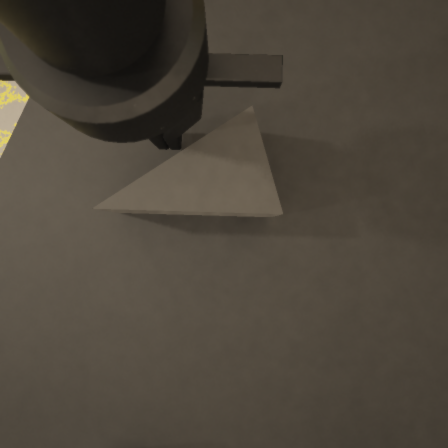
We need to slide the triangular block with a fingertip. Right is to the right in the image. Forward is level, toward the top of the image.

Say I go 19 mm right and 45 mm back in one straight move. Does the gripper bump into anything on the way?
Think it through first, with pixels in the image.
Path of the gripper's tip: (169, 136) to (195, 195)
Height above the table: 12 mm to 12 mm
After 9 mm, a finger hits the triangular block at (187, 147).
Answer: Yes.
